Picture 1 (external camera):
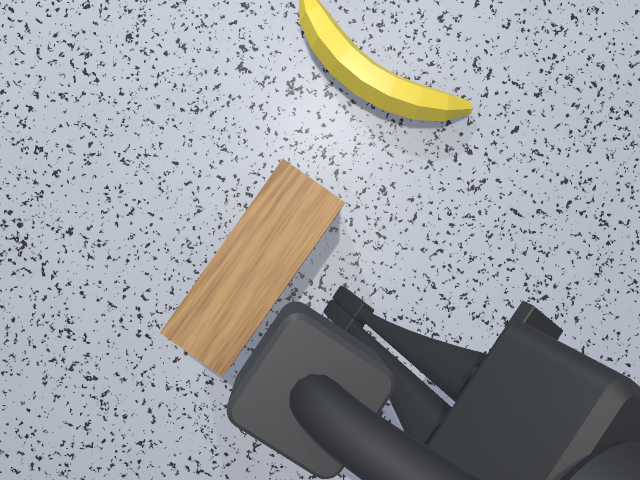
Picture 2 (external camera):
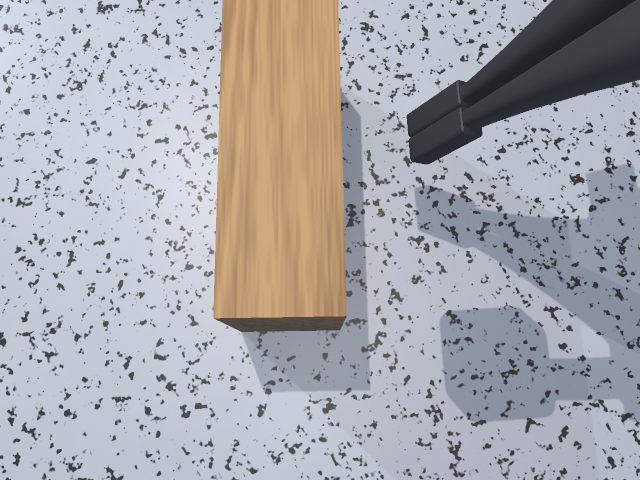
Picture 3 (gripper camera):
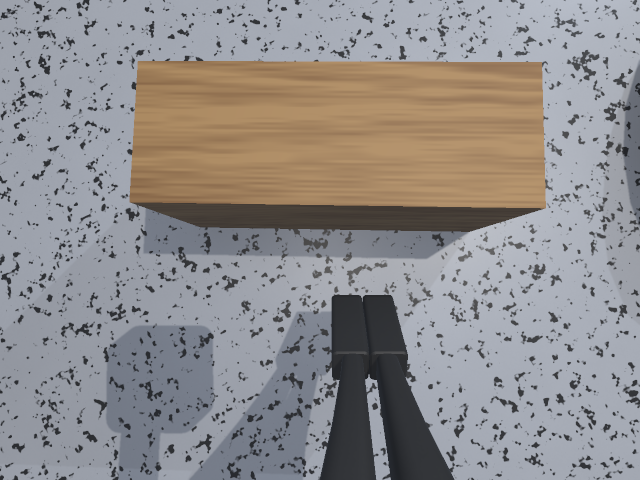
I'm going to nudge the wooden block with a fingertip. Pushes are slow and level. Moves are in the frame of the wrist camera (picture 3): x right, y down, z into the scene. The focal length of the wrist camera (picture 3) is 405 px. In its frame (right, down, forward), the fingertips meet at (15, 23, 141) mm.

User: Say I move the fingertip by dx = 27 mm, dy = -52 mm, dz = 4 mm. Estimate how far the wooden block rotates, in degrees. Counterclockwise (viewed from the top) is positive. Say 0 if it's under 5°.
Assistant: 21

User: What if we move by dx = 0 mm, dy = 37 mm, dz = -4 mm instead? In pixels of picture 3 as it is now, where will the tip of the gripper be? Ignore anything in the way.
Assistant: (363, 416)

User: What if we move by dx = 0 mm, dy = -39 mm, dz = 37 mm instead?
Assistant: (353, 203)
